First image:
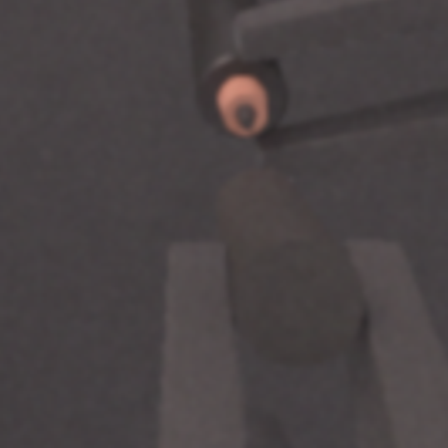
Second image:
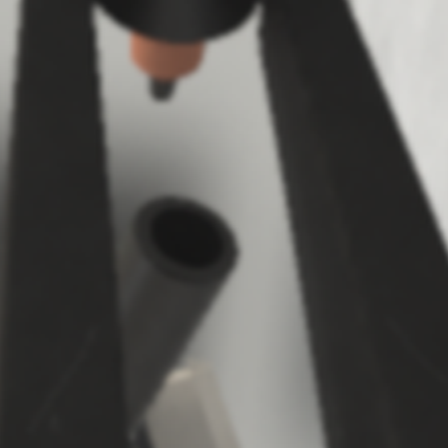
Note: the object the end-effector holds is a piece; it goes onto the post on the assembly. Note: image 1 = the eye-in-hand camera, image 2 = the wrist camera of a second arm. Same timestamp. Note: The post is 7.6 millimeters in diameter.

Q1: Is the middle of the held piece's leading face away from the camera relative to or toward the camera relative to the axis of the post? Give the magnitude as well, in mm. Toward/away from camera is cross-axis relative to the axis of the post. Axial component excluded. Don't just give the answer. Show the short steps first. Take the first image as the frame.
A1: The first image: leading end at (258, 211), post at (247, 124)
The second image: leading end at (187, 237), post at (161, 93)
Let g be the gap along the axis, d the offset away from the first image's camera, and s the offset to the right in the first image
s ≈ -0.9 mm
In the first image it looks 12.1 mm out along the axis: 0.33 g + 0.95 d + 0.01 s = 12.1
In the second image it looks 14.9 mm out along the axis: 0.7 g - 0.11 d + 0.71 s = 14.9
Solving: g = 22.9 mm, d = 4.8 mm
So: away, 4.8 mm
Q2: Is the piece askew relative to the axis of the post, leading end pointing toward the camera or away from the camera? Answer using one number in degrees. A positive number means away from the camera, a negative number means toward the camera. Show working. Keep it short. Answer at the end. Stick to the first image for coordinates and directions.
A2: If it were straight, the piece would be seen about 23° from end-on
It's seen about 9° from end-on
Its rear end leans 23 - 9 = 14° toward the camera, so its leading end points away from the camera
So: 14
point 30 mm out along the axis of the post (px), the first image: (262, 197)
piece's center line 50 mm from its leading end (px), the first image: (292, 285)
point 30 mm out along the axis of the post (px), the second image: (136, 283)
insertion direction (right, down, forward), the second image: [0.02, -0.76, -0.65]
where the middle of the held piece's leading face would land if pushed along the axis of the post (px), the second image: (212, 87)
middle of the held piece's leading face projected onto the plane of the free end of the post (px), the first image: (248, 154)
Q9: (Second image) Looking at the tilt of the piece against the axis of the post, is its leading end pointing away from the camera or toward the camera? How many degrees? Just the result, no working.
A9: away, 5°
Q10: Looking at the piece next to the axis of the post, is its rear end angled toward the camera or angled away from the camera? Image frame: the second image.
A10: toward
